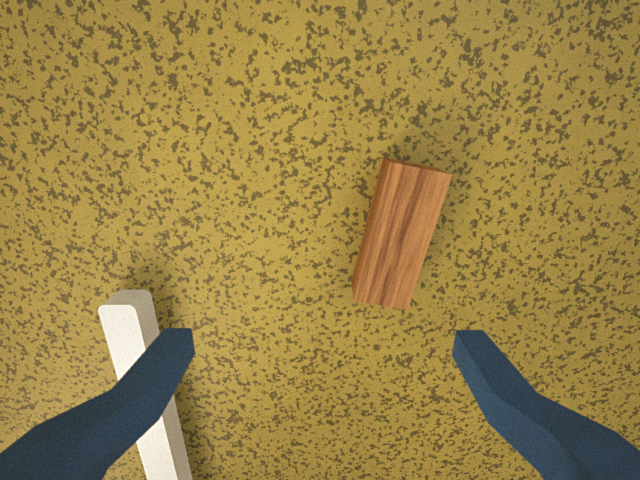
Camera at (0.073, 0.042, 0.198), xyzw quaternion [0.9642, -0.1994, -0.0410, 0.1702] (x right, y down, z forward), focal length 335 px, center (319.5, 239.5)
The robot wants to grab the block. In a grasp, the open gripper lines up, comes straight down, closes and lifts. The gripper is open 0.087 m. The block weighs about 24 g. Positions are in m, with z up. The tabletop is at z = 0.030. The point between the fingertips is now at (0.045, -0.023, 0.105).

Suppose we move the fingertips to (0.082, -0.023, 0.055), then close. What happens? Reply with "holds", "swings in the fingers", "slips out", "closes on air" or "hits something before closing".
closes on air

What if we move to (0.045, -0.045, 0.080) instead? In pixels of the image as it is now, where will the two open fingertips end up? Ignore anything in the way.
(241, 344) and (446, 346)
